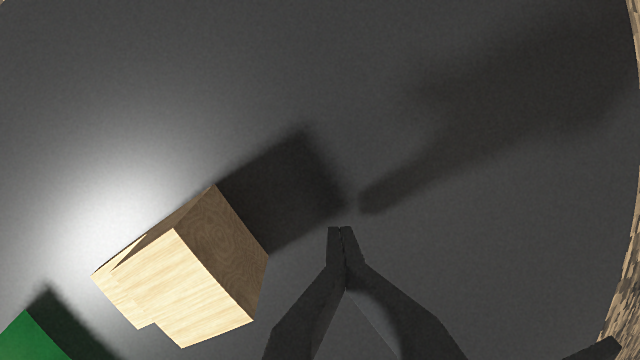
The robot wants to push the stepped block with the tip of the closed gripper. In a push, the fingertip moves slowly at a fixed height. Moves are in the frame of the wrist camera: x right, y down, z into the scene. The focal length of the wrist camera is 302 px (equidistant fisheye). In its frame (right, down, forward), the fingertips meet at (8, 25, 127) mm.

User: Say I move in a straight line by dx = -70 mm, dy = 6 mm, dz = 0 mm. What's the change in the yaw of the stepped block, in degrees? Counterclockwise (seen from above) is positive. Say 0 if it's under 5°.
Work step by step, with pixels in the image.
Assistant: The push goes from (339, 239) to (185, 249).
In the image, it goes mostly left.
The center of mass is at (178, 271).
The push's line passes above the center of mass.
Pushing left, above the center of mass, turns it counterclockwise.
Answer: 9

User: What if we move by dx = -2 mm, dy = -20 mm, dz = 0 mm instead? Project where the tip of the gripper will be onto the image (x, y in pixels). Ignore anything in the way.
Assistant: (334, 193)
